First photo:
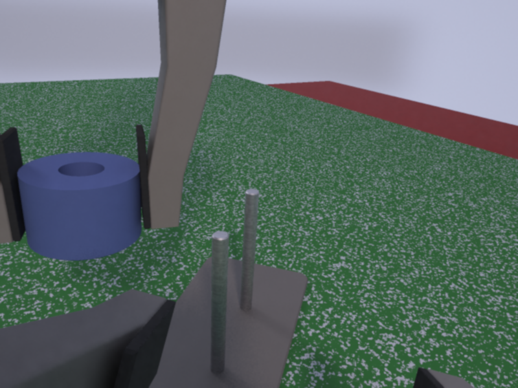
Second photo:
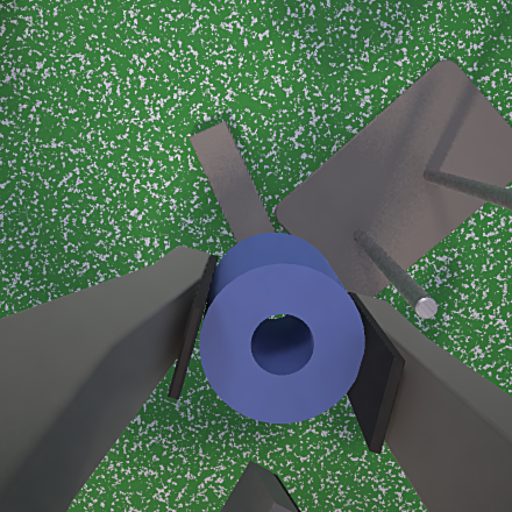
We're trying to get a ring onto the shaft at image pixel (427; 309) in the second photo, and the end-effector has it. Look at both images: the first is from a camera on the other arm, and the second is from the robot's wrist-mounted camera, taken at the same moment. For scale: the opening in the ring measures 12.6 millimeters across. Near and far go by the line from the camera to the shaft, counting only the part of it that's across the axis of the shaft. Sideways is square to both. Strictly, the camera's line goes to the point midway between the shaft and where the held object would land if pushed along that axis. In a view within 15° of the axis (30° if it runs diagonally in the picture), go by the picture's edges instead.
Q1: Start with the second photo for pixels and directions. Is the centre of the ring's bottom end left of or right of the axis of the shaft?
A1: left
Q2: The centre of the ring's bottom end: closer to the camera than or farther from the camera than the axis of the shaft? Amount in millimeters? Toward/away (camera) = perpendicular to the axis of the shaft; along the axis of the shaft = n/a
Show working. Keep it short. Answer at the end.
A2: The second photo: leading end at (273, 295), shaft at (427, 309)
The first photo: leading end at (87, 232), shaft at (220, 234)
Let g be the gap along the axis, d the offset away from the second photo's camera, and s the offset to the right in the second photo
s ≈ -34.4 mm
In the second photo it looks -23.6 mm out along the axis: 0.58 g + 0.79 d + 0.2 s = -23.6
In the first photo it looks 0.0 mm out along the axis: 0.86 g - 0.28 d + 0.42 s = 0.0
Solving: g = 8.0 mm, d = -27.0 mm
So: 27.0 mm closer
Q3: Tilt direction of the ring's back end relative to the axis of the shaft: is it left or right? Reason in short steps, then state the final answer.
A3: Leading end at (273, 295)
20 mm back along its center line: (281, 341)
If it were straight, that would be at (277, 342)
The difference has a component of 4.1 px right
At about 4.92 px/mm, that's 4.1 / 4.92 = 0.8 mm
Its back end leans asin(0.8 / 20) = 2° that way, so its leading end points left
So: right
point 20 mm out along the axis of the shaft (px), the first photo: (221, 183)
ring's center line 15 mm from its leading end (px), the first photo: (83, 188)
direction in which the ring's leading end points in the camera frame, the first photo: [-0.09, 0.92, 0.38]
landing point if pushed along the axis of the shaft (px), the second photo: (271, 281)
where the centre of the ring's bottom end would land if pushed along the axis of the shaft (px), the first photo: (90, 254)
